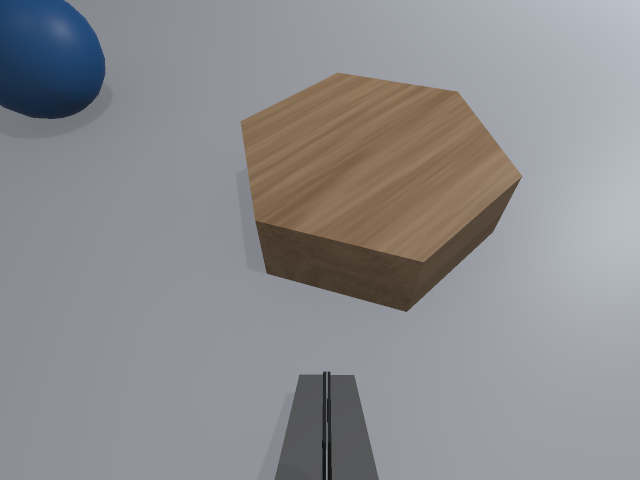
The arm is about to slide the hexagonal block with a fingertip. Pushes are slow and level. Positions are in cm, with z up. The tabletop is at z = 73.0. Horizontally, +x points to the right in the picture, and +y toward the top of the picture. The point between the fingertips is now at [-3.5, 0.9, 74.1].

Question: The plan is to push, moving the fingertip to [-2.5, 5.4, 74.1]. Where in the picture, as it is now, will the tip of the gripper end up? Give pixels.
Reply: [358, 231]

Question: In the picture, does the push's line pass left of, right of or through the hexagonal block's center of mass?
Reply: Through it

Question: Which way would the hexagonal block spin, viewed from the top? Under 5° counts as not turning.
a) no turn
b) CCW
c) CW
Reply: a
